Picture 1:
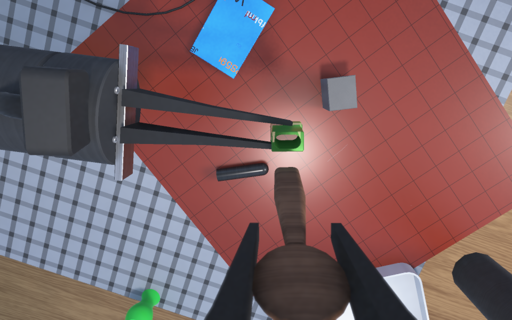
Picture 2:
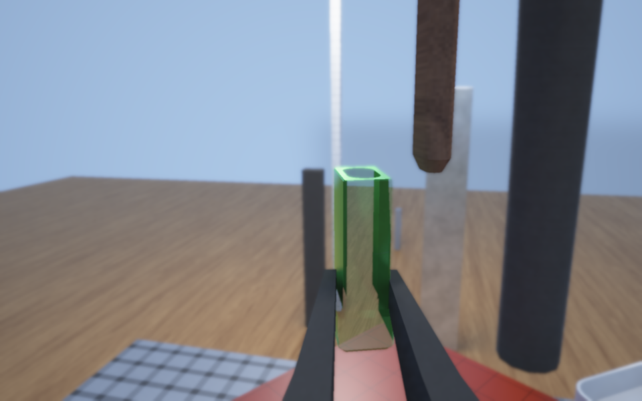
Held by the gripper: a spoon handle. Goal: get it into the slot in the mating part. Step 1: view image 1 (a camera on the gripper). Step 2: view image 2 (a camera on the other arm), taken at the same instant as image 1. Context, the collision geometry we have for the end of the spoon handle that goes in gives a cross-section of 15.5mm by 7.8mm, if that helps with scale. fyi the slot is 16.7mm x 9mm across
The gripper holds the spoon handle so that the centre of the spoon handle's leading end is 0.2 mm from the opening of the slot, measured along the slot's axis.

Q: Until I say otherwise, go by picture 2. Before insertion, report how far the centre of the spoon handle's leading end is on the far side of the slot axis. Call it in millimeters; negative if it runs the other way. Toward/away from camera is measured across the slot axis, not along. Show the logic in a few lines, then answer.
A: Leading end at (430, 170), slot at (361, 172)
Gap along the axis ≈ 0.2 mm
Pushed straight in, it lands at (430, 171)
Its miss has a component of 2.8 px to the far side
Scale that way ≈ 0.63 px/mm
Offset = 2.8 / 0.63 = 4.4 mm
Answer: 4.4
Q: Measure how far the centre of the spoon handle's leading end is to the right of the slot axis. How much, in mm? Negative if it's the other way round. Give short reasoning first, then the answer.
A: Leading end at (430, 170), slot at (361, 172)
Gap along the axis ≈ 0.2 mm
Pushed straight in, it lands at (430, 171)
Its miss has a component of 69.2 px right
Scale that way ≈ 3.69 px/mm
Offset = 69.2 / 3.69 = 18.8 mm
Answer: 18.8
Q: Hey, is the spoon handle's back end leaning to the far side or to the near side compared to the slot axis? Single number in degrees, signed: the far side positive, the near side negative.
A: 0
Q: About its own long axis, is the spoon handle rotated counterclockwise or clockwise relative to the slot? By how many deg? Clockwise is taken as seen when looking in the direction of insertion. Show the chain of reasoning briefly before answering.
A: Across its leading end, its midline runs from (422, 170) to (438, 170)
Matched to the slot, that would run from (422, 170) to (438, 170)
So it's rolled about 0°
Answer: 0°
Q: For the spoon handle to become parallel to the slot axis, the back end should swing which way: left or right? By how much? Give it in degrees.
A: 0°
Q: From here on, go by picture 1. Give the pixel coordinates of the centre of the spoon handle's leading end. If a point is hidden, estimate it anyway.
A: (286, 171)
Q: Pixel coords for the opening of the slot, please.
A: (287, 141)
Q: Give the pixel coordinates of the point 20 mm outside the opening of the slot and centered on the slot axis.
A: (288, 147)
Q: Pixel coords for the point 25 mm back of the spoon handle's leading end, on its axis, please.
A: (287, 182)
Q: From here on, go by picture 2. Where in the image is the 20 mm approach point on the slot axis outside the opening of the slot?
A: (361, 97)
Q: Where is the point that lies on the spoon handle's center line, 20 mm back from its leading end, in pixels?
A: (433, 96)
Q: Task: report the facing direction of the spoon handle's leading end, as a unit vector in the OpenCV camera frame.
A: [0.01, 0.97, 0.23]
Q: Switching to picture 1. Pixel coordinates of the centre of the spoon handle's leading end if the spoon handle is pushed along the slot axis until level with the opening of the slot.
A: (286, 171)
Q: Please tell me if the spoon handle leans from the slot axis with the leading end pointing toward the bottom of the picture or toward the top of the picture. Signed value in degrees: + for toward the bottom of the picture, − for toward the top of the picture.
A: 0
